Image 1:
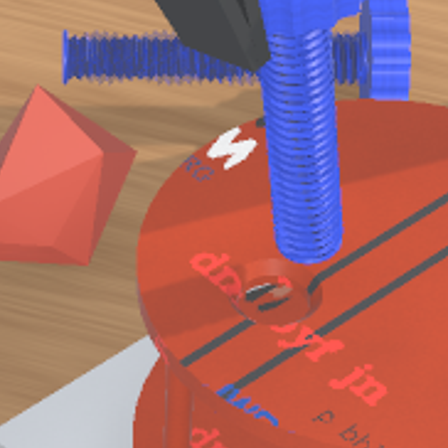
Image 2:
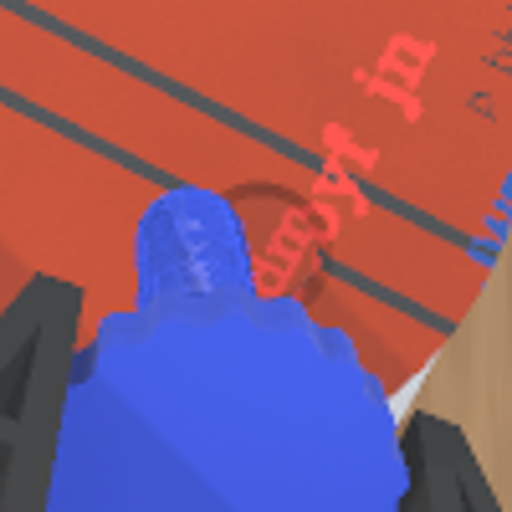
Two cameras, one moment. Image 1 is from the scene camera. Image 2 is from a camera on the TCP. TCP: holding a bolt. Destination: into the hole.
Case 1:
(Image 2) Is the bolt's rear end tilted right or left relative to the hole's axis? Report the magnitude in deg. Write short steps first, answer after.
Leading end at (190, 237)
50 mm back along its center line: (207, 395)
If it were straight, that would be at (122, 360)
The difference has a component of 83.4 px right
At about 11.65 px/mm, that's 83.4 / 11.65 = 7.2 mm
Its rear end leans asin(7.2 / 50) = 8° that way, so its leading end points left
Answer: 8° right
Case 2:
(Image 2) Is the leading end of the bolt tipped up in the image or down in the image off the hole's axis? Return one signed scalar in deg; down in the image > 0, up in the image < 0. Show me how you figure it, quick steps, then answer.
Leading end at (190, 237)
50 mm back along its center line: (207, 395)
If it were straight, that would be at (122, 360)
The difference has a component of 36.5 px down in the image
At about 11.25 px/mm, that's 36.5 / 11.25 = 3.2 mm
Its rear end leans asin(3.2 / 50) = 4° that way, so its leading end points up in the image
Answer: -4
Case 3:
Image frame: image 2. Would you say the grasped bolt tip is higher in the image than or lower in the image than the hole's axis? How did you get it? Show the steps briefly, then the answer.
Leading end at (190, 237), hole at (260, 253)
Gap along the axis ≈ 7.4 mm
Pushed straight in, it lands at (197, 223)
Its miss has a component of 29.5 px up in the image
Scale that way ≈ 8.61 px/mm
Offset = 29.5 / 8.61 = 3.4 mm
Answer: higher
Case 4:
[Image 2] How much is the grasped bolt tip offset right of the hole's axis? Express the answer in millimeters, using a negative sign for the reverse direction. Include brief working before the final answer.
Leading end at (190, 237), hole at (260, 253)
Gap along the axis ≈ 7.4 mm
Pushed straight in, it lands at (197, 223)
Its miss has a component of 61.8 px left
Scale that way ≈ 8.77 px/mm
Offset = 61.8 / 8.77 = 7.0 mm
Answer: -7.0
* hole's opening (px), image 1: (274, 292)
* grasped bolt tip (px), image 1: (309, 239)
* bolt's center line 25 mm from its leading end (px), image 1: (302, 141)
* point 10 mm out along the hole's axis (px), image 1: (277, 249)
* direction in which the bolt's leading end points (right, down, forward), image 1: [0.09, 0.64, 0.76]
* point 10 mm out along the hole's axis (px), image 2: (252, 273)
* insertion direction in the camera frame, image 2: [0.05, -0.26, 0.96]
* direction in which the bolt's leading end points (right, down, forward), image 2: [-0.09, -0.32, 0.94]
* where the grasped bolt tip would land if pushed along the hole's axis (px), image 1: (306, 270)
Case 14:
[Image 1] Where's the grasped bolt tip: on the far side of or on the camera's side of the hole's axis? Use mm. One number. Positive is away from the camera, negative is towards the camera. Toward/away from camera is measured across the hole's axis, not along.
5.9
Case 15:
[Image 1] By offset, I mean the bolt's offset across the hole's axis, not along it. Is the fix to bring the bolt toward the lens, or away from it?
Toward the lens, 5.9 mm.
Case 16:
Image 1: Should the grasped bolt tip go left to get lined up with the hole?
yes
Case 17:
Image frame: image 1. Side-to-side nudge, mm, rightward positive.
-5.2 mm
